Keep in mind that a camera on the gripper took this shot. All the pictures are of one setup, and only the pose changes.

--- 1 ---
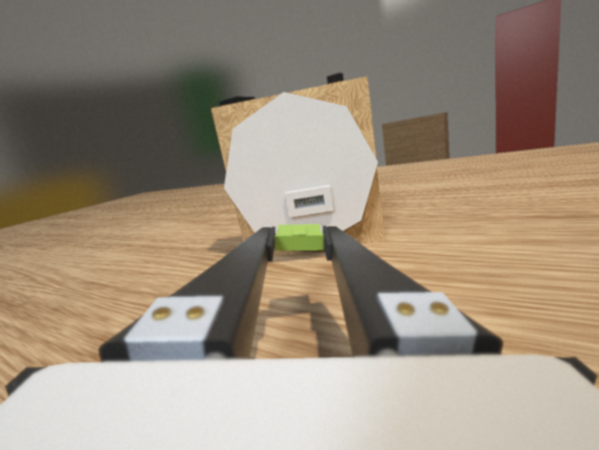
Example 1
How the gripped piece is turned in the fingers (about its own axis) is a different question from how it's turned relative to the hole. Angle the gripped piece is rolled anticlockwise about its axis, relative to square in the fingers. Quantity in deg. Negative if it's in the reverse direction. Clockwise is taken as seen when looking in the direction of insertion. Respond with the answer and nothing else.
0

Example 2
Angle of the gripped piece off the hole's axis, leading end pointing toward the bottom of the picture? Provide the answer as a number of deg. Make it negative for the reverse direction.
-2

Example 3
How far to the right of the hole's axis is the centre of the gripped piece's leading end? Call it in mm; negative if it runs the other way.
-3

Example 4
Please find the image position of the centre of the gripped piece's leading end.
(299, 230)

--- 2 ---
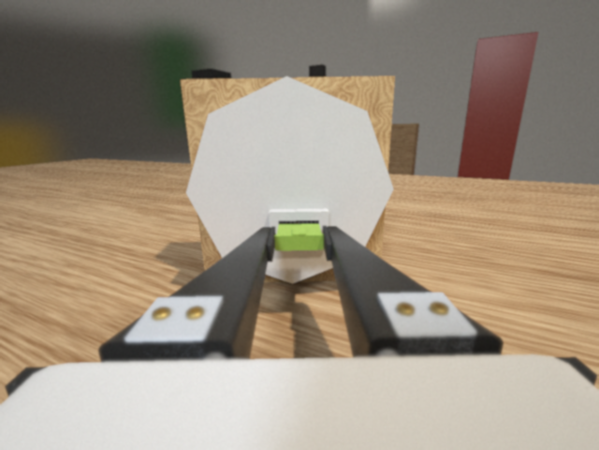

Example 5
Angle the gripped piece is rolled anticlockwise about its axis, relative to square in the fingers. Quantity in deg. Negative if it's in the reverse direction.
0

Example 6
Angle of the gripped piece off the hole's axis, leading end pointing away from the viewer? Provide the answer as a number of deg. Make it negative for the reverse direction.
0

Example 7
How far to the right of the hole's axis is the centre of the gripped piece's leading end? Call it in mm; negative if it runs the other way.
0

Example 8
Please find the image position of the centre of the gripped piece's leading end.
(299, 230)

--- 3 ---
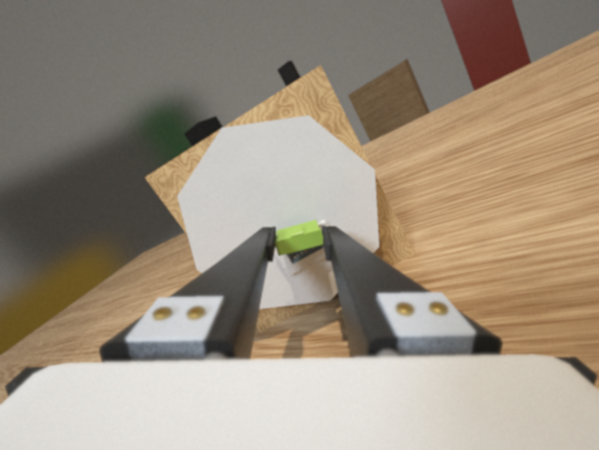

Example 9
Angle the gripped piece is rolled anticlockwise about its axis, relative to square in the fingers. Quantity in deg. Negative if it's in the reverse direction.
15

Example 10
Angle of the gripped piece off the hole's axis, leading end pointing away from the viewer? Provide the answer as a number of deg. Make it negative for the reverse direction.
1

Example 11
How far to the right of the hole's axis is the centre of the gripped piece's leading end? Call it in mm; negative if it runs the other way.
-4

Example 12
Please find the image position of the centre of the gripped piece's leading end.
(298, 230)

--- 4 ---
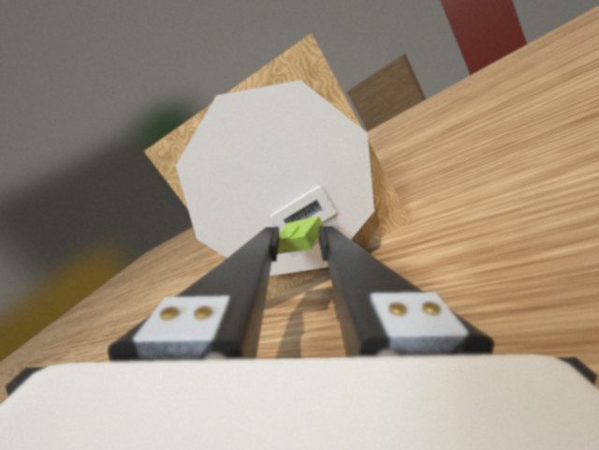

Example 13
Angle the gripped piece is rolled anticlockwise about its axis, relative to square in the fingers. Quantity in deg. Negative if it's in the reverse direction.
31

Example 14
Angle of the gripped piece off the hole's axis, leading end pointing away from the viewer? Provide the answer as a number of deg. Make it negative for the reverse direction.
-18

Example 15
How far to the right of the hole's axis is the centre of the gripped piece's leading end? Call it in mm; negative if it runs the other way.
1

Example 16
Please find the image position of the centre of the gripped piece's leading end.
(305, 225)
